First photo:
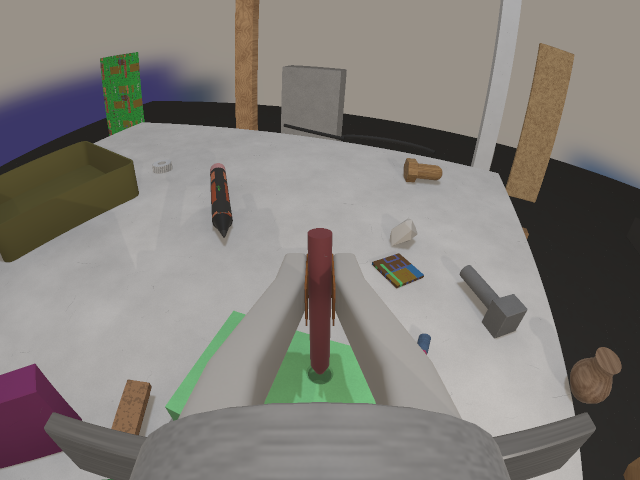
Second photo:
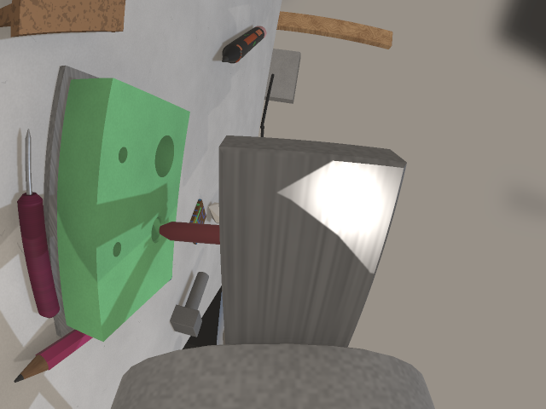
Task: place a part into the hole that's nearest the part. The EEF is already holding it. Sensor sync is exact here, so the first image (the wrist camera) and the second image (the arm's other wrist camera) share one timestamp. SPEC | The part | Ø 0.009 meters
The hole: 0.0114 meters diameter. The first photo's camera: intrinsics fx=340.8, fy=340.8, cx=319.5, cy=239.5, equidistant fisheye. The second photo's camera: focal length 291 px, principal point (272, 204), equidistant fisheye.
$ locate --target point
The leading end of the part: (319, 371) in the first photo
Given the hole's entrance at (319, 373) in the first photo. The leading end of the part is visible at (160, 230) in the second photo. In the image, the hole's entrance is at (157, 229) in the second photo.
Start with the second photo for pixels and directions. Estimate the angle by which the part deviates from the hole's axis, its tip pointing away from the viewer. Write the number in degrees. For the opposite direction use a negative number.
-4
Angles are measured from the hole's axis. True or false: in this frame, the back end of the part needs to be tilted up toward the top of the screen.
False
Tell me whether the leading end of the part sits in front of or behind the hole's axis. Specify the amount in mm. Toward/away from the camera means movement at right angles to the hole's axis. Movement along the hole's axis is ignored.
Behind, 0.1 mm
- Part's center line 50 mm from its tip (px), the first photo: (319, 285)
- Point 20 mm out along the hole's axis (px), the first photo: (322, 348)
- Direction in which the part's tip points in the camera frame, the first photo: [0.00, 0.90, 0.45]
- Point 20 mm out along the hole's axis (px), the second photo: (196, 238)
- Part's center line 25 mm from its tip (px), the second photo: (212, 234)
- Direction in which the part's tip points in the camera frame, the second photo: [-1.00, -0.06, -0.03]
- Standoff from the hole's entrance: 1.5 mm
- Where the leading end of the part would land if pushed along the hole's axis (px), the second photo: (157, 229)
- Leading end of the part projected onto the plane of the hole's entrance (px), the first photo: (319, 372)
